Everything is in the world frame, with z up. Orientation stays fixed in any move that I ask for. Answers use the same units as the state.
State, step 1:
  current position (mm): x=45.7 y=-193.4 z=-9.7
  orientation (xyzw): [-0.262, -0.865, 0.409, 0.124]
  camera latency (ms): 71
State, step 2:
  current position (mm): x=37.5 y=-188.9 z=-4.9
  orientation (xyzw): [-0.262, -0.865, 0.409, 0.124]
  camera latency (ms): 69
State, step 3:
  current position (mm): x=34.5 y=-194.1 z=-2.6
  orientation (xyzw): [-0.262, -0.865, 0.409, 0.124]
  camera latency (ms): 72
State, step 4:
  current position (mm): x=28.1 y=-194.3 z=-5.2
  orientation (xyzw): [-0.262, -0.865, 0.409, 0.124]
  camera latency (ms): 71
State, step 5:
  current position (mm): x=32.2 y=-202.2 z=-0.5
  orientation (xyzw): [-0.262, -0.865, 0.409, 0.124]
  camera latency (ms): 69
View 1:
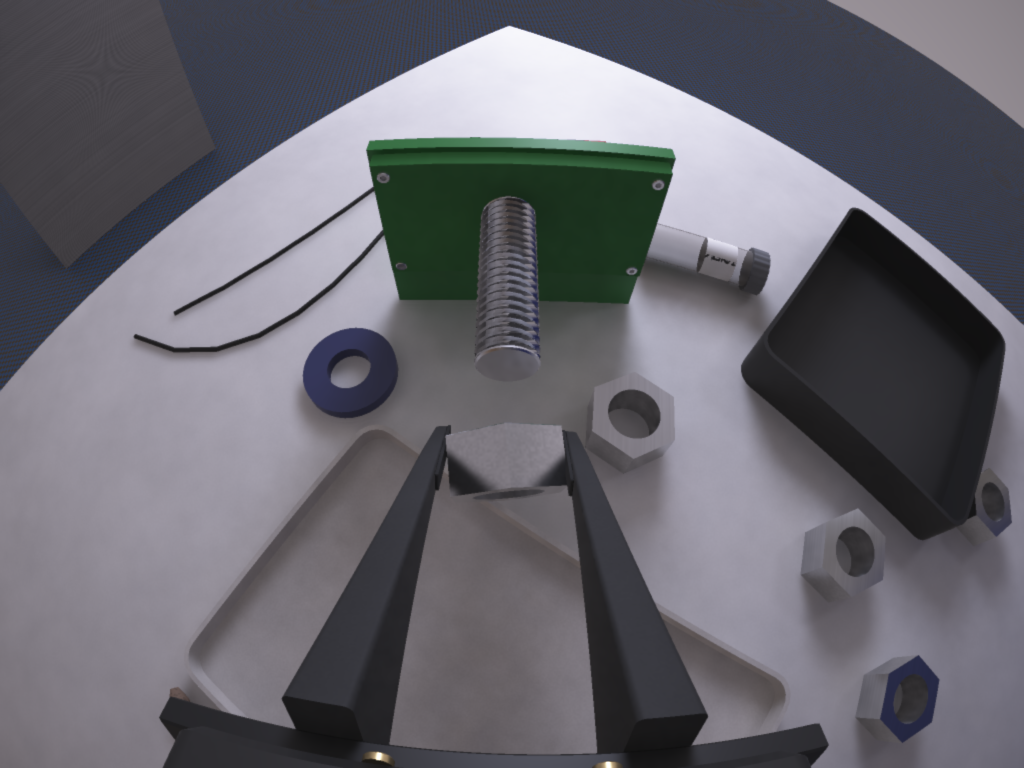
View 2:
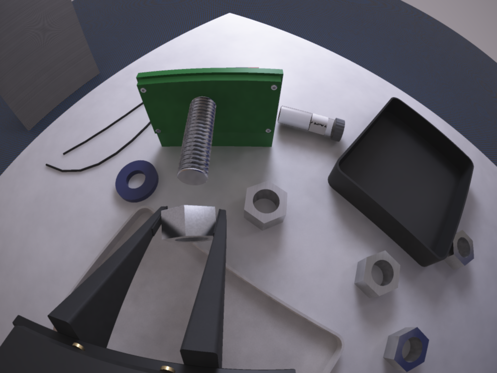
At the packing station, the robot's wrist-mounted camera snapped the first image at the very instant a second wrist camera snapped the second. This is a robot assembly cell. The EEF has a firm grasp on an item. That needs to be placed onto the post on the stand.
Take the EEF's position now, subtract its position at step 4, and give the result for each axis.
x=4.1 y=-7.9 z=4.7
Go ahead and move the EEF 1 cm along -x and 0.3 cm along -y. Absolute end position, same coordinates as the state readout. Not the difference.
x=22.2 y=-205.2 z=-0.5
